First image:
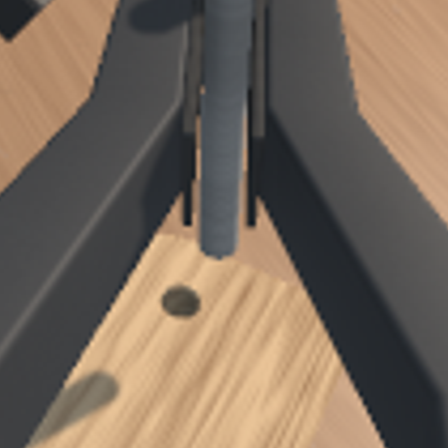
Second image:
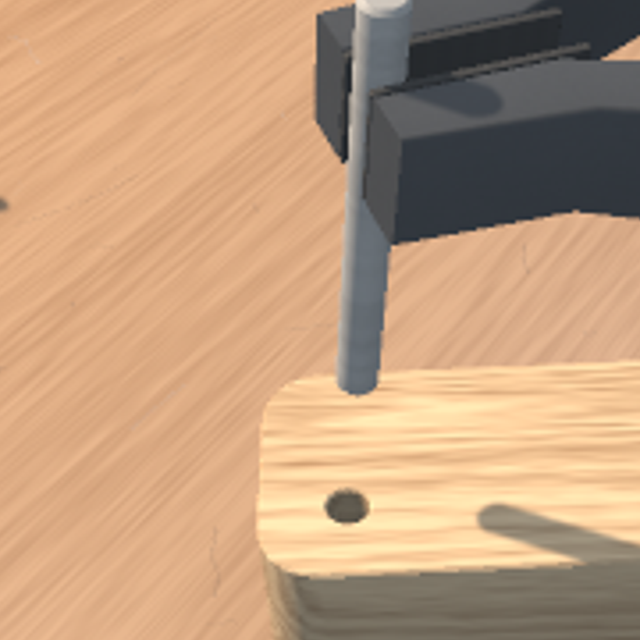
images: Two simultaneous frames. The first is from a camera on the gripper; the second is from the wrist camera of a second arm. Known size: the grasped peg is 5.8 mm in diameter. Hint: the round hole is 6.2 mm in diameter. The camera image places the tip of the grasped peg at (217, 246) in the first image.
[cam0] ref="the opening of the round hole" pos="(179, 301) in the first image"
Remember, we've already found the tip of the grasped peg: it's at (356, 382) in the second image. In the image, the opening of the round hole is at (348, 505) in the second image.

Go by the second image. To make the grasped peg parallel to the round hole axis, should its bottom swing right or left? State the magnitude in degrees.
Right, 5 degrees
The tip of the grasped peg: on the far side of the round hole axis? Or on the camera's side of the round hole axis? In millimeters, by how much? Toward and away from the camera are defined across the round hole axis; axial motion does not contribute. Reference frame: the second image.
Far side, 4 mm
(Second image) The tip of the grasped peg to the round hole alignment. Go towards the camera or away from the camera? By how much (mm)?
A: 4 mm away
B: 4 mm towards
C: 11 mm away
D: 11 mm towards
B
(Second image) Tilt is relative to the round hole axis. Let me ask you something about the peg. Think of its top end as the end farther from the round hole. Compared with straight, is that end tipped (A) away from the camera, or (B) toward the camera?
B
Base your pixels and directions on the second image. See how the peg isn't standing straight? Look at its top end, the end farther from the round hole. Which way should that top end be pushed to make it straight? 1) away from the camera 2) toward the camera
1
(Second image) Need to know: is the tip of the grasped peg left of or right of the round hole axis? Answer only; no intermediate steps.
Right
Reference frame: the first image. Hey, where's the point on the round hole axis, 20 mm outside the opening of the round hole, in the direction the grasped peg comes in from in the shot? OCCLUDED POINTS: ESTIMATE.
(199, 227)
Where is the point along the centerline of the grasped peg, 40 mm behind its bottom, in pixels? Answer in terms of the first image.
(226, 51)
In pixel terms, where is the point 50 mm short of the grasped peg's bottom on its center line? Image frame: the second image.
(378, 83)
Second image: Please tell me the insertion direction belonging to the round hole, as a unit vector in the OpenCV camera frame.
[0.01, 0.73, 0.68]
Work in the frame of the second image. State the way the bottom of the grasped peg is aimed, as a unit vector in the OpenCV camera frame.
[-0.08, 0.64, 0.76]
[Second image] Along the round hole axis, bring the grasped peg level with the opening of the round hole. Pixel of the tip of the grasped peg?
(363, 484)
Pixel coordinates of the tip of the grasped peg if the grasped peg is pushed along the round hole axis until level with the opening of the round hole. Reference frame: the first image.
(196, 321)
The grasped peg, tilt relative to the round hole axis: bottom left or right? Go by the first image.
Right
